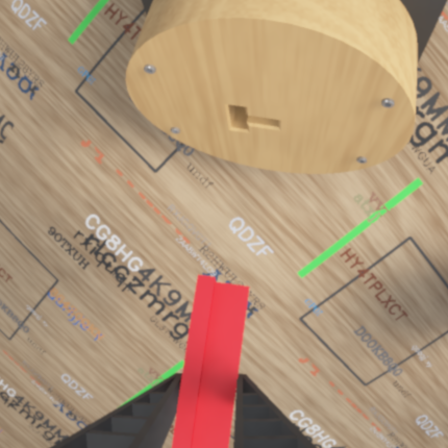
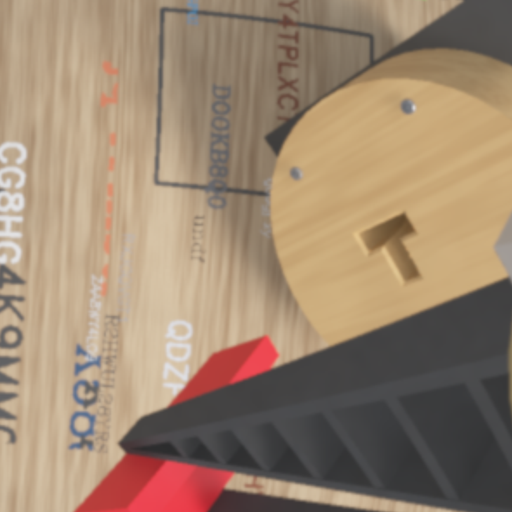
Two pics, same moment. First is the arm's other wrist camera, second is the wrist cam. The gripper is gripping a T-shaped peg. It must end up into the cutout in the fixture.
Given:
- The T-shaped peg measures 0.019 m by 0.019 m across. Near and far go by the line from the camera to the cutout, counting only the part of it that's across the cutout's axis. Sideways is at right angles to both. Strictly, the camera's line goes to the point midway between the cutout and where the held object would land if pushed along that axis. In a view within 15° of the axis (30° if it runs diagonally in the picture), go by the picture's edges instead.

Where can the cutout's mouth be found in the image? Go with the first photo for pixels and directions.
[253, 121]
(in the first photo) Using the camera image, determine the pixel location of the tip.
[224, 285]
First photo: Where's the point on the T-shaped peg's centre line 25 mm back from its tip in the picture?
[214, 350]
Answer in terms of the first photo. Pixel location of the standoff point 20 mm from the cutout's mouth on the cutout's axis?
[243, 167]
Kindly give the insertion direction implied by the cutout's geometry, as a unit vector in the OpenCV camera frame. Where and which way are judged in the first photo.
[0.19, -0.97, 0.16]
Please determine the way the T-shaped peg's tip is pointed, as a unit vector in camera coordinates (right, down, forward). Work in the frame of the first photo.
[0.13, -0.94, 0.31]
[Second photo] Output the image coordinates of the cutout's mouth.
[395, 252]
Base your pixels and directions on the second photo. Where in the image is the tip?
[257, 374]
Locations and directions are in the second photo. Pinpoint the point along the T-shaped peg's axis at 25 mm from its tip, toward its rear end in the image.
[212, 433]
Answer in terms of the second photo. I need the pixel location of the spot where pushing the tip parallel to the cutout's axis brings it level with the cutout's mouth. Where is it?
[366, 264]
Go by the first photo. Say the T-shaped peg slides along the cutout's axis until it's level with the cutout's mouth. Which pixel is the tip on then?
[254, 135]
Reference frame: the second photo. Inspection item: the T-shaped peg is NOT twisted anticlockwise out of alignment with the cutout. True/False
True
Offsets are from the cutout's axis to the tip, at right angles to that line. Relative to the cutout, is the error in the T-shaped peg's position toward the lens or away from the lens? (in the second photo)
Away from the lens
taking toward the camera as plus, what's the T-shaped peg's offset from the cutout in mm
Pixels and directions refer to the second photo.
-12 mm
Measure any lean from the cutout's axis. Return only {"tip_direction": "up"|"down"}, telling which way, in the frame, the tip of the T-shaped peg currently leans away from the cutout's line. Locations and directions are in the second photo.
{"tip_direction": "up"}
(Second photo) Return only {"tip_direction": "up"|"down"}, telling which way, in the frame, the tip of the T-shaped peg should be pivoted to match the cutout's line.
{"tip_direction": "down"}
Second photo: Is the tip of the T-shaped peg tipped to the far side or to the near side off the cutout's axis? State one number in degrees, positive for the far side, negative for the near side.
6
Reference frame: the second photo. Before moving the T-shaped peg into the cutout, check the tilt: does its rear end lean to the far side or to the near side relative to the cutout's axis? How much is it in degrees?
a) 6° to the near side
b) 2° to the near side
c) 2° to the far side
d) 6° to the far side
a
